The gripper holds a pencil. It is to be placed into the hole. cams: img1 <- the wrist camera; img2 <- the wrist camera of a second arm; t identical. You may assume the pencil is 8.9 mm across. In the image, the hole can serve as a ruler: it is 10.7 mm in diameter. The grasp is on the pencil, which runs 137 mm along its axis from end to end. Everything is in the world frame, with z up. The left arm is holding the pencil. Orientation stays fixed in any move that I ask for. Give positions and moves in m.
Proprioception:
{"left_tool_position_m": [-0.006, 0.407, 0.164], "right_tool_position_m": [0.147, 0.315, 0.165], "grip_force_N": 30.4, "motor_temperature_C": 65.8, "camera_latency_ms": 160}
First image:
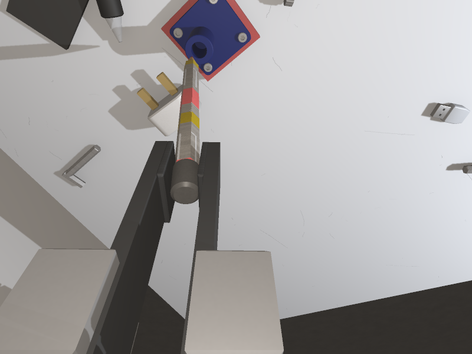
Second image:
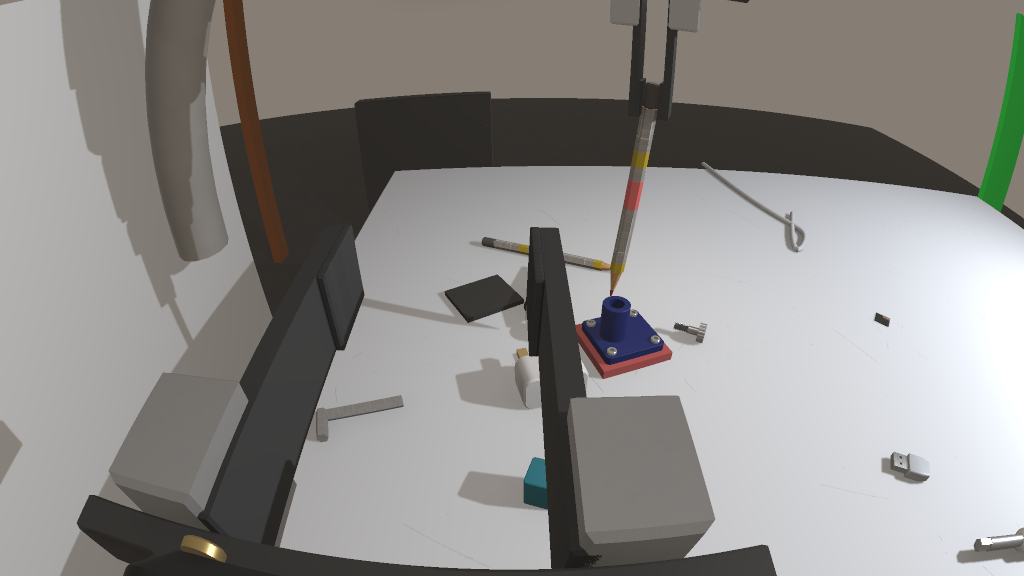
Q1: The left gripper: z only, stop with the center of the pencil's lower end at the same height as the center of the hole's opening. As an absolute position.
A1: [-0.006, 0.407, 0.157]
